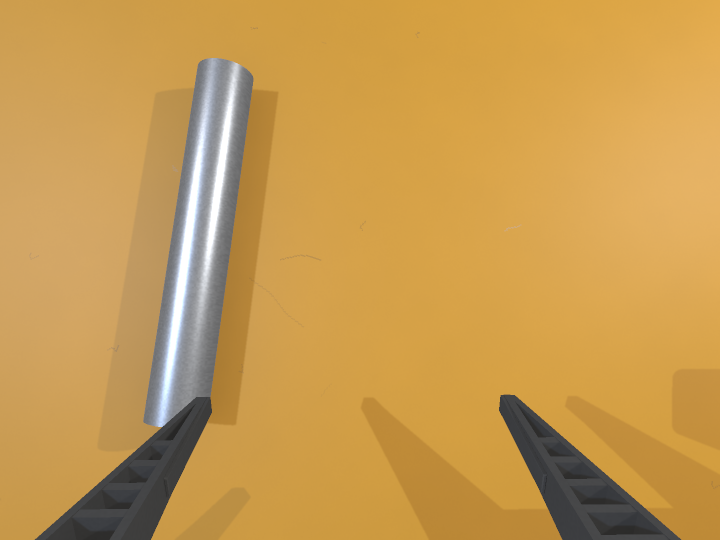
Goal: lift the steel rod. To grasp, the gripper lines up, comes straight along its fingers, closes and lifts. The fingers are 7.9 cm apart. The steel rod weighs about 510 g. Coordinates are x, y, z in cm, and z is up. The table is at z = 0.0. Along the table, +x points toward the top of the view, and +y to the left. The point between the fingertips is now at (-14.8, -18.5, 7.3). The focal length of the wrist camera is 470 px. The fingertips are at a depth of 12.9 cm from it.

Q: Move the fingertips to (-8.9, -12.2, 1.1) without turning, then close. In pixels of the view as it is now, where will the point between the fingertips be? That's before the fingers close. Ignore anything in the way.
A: (207, 237)

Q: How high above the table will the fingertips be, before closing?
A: 1.1 cm

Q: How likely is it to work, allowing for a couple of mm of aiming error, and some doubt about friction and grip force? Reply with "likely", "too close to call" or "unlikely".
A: likely
